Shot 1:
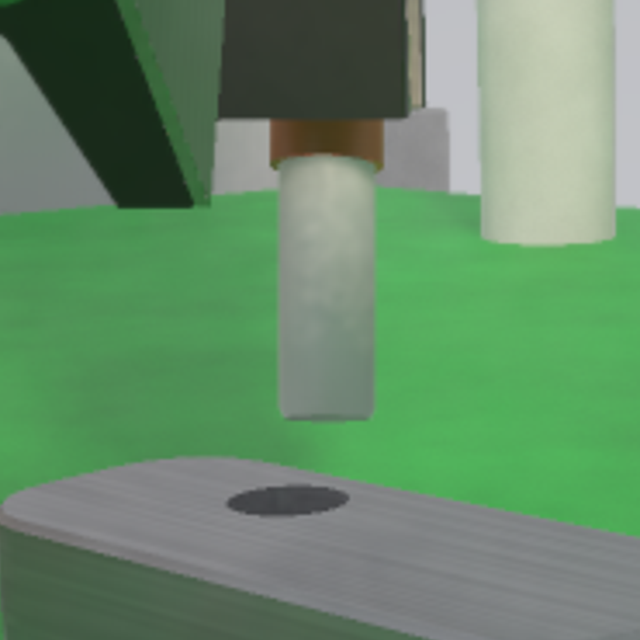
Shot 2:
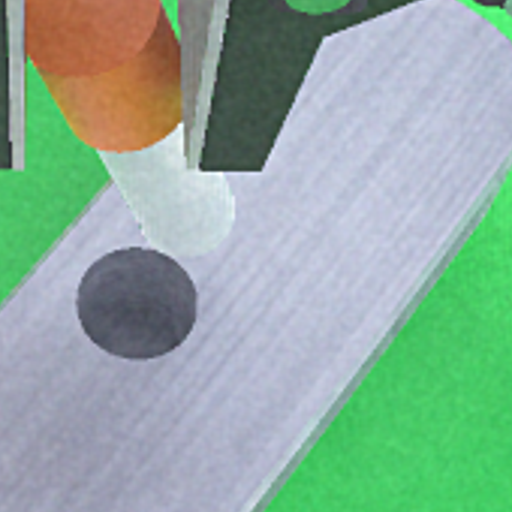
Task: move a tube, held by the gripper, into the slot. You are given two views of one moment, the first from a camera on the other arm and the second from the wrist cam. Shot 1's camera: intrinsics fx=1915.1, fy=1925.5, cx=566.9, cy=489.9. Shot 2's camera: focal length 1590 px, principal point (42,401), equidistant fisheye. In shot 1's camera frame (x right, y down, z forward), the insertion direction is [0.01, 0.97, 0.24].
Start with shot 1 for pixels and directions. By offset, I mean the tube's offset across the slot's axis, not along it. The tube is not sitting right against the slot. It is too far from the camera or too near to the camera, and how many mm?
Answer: Too near to the camera, by 5.8 mm.

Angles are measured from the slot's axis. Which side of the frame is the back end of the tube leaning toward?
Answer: Right

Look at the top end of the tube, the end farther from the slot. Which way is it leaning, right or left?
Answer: Right

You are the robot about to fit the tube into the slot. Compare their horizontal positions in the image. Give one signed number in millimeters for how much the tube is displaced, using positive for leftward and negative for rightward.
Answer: -4.5 mm

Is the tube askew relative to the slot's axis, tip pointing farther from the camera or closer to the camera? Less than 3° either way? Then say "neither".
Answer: closer

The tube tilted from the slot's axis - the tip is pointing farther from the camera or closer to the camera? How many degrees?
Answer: 17° closer

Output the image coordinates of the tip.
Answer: (327,418)

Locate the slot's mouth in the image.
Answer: (288,500)

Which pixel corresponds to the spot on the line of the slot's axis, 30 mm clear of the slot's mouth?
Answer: (275,220)

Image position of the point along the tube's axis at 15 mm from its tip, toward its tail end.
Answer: (327,274)

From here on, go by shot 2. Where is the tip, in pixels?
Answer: (189,217)

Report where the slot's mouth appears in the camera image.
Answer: (137,302)

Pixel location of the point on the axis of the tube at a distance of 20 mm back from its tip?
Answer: (144,127)

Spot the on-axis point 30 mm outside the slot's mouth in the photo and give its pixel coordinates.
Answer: (155,173)

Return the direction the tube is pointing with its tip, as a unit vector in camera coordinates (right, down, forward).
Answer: [0.29, 0.32, 0.90]

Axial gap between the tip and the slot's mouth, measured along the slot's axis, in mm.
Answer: 10.1 mm

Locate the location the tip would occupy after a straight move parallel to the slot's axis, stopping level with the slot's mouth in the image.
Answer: (182,258)

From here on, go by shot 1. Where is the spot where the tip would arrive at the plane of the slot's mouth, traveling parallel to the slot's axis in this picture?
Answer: (331,512)
